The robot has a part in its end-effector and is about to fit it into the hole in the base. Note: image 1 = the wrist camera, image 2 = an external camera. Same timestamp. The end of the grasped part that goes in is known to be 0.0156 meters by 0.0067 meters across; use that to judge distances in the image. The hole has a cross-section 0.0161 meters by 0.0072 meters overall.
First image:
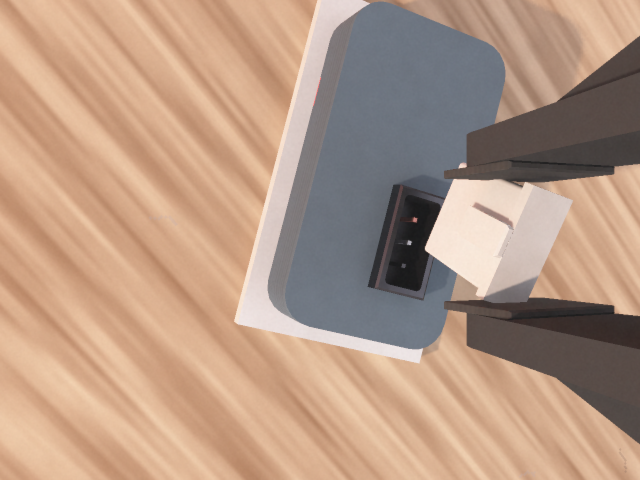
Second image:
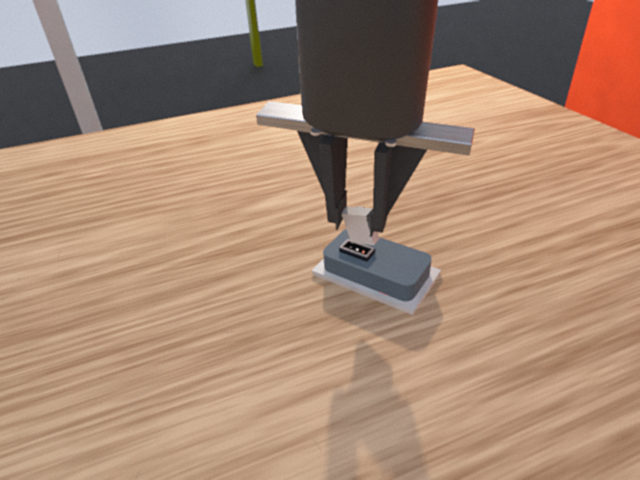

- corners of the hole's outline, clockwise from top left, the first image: [406, 193], [441, 204], [419, 292], [384, 283]
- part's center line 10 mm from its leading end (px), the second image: [360, 225]
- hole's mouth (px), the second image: [357, 247]

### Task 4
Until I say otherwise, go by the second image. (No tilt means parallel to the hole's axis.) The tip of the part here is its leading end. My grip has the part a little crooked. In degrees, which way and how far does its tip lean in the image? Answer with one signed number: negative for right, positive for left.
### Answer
-15°

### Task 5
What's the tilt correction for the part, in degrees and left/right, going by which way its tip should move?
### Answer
15° left
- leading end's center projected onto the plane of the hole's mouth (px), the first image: [431, 211]

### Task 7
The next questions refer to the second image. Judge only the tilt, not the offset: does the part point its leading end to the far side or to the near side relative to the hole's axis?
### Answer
near side

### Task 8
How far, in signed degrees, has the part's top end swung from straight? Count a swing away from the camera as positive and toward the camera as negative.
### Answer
+4°
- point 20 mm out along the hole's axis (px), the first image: [474, 250]
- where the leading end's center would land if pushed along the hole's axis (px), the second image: [364, 253]
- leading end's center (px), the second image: [365, 240]
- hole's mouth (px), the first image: [413, 243]

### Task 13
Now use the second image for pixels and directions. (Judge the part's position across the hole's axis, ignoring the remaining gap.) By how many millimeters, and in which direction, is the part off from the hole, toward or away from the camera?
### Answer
5 mm toward the camera

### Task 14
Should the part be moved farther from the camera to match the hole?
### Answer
Yes

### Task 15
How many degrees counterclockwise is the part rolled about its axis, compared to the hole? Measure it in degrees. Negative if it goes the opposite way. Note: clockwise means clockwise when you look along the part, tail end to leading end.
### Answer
-1
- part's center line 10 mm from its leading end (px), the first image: [490, 229]
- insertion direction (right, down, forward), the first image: [-0.32, -0.05, 0.94]
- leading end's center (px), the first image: [457, 211]
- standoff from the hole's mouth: 9 mm

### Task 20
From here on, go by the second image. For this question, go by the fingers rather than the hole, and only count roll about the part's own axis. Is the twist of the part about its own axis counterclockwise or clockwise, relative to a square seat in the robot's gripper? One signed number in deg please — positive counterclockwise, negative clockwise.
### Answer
-16
